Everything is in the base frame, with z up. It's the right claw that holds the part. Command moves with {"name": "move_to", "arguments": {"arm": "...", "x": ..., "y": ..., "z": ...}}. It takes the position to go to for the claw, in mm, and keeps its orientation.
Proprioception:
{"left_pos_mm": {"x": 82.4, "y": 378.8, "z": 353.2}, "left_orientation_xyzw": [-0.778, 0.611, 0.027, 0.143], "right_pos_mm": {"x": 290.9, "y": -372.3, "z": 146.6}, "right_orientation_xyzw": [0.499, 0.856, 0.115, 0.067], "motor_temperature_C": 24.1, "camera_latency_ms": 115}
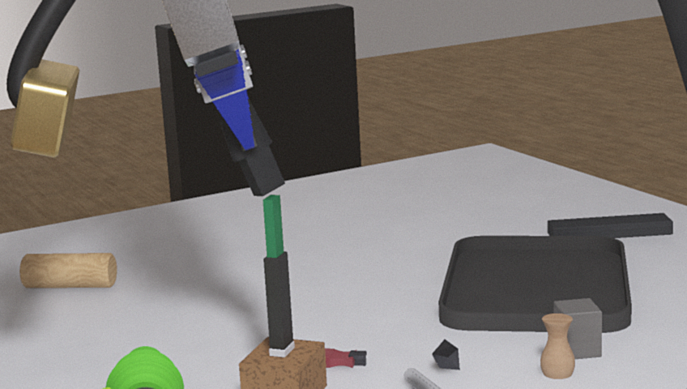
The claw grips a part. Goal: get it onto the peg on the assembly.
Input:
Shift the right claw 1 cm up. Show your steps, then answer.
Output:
Now at {"x": 290.9, "y": -372.3, "z": 146.6}
Move by {"x": 0.0, "y": 0.0, "z": 10.0}
x: 290.9 + 0.0 = 290.9
y: -372.3 + 0.0 = -372.3
z: 146.6 + 10.0 = 156.6
=> {"name": "move_to", "arguments": {"arm": "right", "x": 290.9, "y": -372.3, "z": 156.6}}
